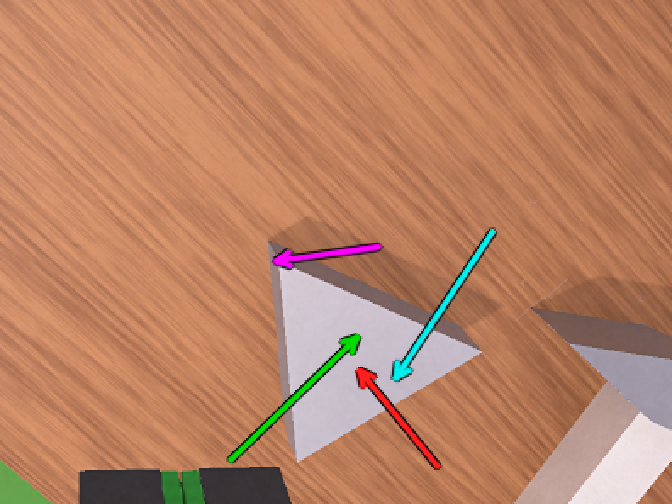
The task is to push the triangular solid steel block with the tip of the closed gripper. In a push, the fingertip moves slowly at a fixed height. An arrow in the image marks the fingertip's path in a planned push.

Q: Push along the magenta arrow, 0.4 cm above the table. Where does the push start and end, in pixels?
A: From (378, 246) to (276, 260)

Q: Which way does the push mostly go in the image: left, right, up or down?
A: left

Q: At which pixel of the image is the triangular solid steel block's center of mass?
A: (345, 347)

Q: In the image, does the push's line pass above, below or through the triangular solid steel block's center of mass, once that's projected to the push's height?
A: Above it

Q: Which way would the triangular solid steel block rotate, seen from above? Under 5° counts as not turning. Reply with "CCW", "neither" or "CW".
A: CCW
